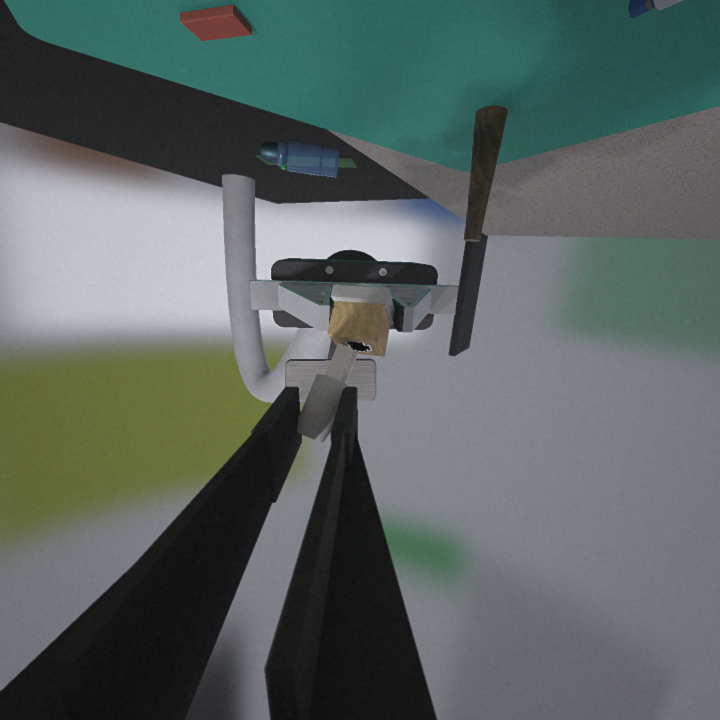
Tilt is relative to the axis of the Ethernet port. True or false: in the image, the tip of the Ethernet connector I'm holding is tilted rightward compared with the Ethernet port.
True
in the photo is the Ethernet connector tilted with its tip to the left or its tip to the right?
right
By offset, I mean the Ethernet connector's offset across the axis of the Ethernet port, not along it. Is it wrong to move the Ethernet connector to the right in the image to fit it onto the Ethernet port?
No
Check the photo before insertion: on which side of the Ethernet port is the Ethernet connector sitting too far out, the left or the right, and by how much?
The left, 4.7 mm
